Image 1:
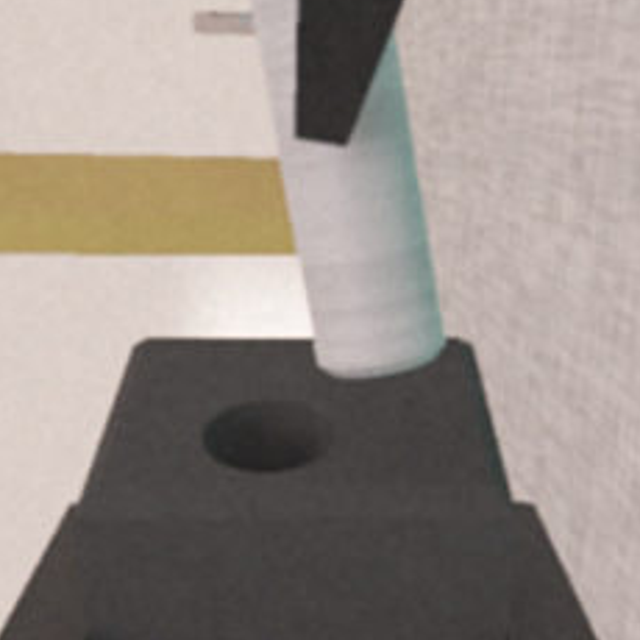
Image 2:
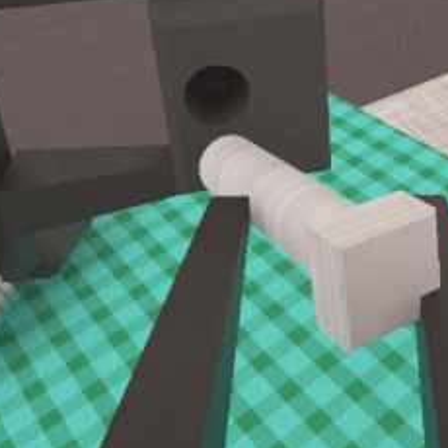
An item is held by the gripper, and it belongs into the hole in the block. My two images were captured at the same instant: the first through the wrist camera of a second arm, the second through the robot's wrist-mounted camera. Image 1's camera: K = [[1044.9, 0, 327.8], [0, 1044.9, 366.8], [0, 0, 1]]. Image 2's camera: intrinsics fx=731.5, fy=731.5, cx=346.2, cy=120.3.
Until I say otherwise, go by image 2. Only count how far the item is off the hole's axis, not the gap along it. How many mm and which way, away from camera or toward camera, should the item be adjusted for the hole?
10.7 mm toward the camera.
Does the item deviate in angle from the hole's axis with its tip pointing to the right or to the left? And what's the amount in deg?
left, 17.6 deg
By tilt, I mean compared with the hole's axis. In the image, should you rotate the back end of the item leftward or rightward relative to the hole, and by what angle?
Leftward, 17.6°
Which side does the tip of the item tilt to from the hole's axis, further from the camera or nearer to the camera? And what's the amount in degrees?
further, 8.7 deg
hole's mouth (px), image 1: (268, 434)
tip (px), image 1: (383, 362)
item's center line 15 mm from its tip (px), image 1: (354, 198)
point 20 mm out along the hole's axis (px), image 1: (261, 238)
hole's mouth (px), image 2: (217, 95)
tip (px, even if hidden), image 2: (227, 164)
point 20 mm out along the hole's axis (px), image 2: (231, 144)
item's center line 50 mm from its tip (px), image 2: (370, 264)
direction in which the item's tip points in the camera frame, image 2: [-0.52, -0.22, 0.83]
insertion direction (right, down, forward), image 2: [-0.27, -0.45, 0.85]
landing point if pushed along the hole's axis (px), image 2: (222, 144)
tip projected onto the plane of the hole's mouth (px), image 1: (381, 436)
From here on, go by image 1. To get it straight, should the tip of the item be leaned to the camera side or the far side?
Lean it 16.7° to the far side.
